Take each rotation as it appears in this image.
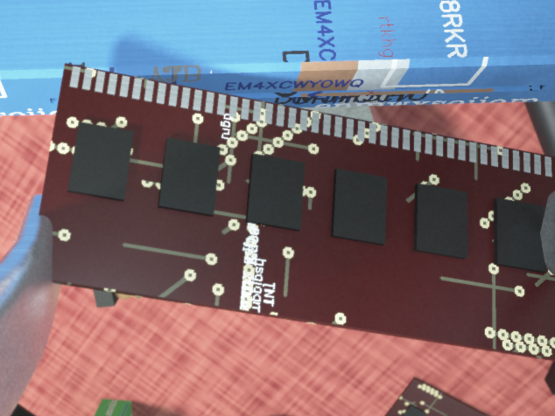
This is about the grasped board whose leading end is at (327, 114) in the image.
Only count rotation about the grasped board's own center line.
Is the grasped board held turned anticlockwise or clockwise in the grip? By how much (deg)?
Clockwise, 11 degrees
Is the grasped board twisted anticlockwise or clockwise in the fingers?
Clockwise
